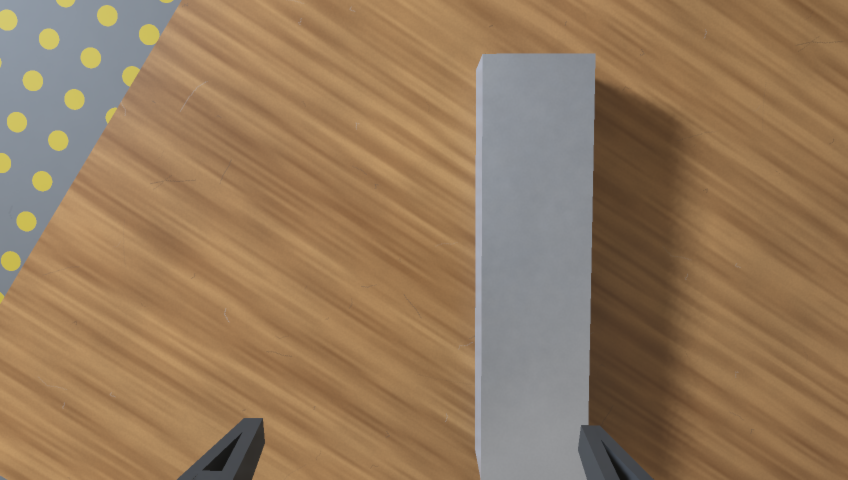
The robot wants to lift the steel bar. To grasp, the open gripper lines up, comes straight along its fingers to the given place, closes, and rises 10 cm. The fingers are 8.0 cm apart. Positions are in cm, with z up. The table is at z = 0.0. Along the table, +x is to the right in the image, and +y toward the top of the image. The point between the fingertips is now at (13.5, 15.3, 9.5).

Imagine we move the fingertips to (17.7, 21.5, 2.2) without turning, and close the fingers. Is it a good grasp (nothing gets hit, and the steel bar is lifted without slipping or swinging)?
No
